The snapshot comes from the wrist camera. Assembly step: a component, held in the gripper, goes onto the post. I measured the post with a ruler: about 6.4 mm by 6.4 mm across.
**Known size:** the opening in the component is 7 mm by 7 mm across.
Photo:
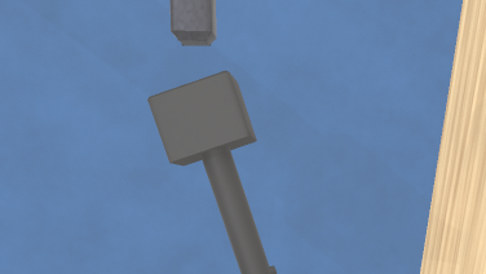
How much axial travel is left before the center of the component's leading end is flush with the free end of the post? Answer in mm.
7.2 mm
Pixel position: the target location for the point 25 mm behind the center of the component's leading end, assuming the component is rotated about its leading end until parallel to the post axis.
(197, 249)
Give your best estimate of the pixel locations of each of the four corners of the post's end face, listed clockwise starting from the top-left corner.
(177, 40), (206, 40), (210, 46), (182, 46)
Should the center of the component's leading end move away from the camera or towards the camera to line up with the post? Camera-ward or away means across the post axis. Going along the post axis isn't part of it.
away
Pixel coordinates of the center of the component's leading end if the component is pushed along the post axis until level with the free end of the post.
(192, 40)
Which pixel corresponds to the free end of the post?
(194, 43)
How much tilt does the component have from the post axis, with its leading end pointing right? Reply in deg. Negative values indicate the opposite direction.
-18
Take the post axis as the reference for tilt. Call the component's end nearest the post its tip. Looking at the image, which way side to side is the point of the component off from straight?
Left
